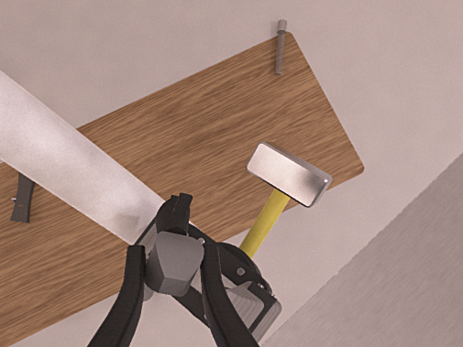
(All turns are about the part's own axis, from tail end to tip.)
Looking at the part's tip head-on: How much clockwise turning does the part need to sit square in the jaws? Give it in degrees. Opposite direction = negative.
16
